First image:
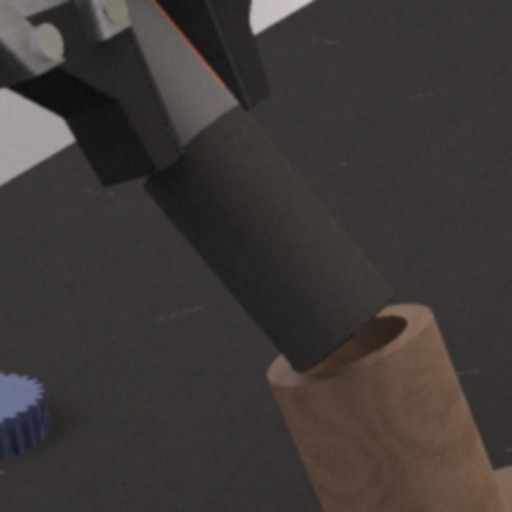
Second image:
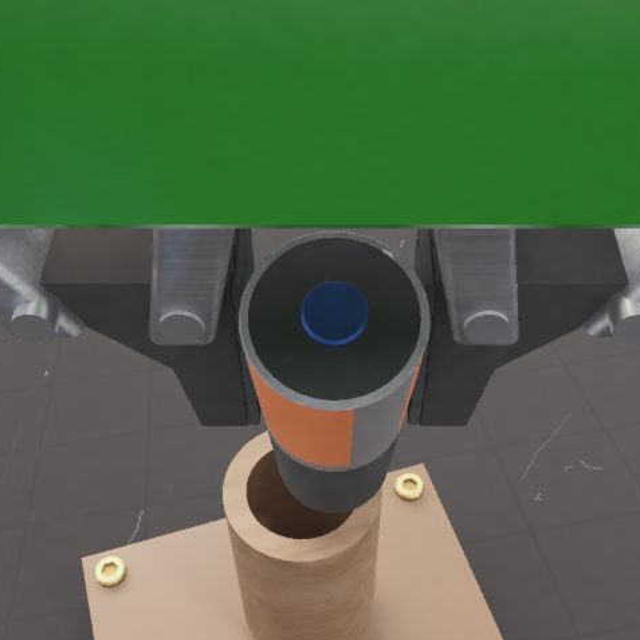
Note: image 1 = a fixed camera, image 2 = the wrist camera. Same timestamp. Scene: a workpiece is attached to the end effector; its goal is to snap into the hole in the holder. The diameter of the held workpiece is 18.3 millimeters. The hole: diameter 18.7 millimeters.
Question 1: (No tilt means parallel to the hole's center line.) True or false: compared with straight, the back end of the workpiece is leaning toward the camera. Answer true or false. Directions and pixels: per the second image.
true

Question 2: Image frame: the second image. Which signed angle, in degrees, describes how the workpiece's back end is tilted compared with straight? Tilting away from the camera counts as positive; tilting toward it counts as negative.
-21°

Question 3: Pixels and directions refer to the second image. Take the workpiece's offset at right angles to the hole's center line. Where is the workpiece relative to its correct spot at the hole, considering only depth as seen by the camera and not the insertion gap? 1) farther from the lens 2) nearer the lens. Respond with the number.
1

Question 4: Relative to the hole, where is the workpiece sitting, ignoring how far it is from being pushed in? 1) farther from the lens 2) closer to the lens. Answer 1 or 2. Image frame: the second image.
1

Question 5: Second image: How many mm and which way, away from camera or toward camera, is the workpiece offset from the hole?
3.7 mm away from the camera.

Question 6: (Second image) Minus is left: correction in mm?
-5.3 mm
